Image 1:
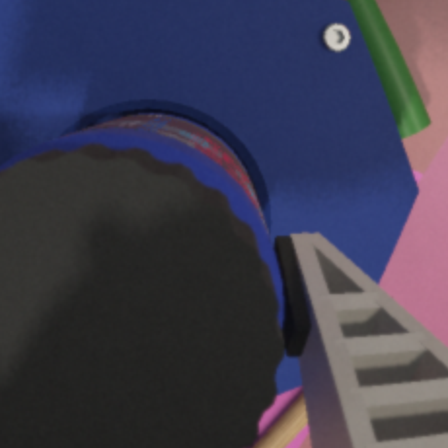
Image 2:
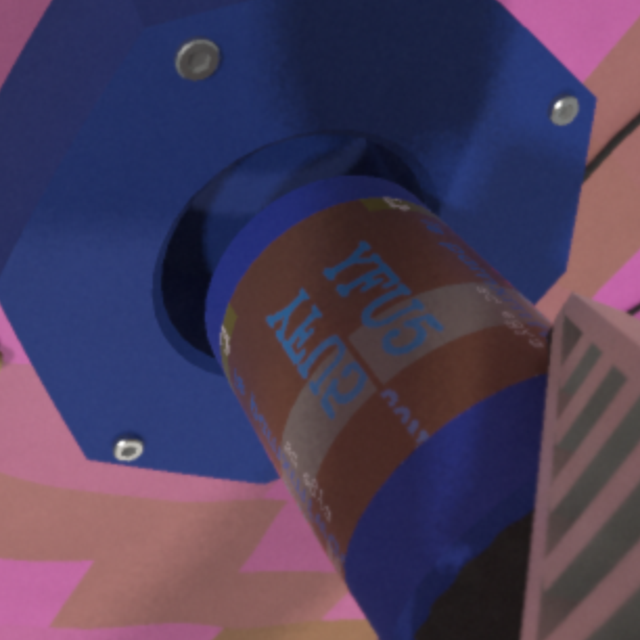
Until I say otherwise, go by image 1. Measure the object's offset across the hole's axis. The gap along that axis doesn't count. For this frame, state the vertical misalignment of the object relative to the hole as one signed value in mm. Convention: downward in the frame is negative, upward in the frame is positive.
+2.3 mm
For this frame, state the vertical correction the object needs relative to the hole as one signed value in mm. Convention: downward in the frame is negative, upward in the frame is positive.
-2.3 mm
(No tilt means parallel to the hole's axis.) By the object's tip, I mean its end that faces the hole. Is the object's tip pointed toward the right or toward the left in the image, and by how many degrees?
Toward the right, 6.5°
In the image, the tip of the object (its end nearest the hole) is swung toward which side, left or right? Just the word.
right
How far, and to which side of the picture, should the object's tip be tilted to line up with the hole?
6.5° to the left
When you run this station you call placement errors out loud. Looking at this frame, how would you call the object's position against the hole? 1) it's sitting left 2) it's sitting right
2
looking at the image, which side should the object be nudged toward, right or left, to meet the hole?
left
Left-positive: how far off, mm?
-0.9 mm
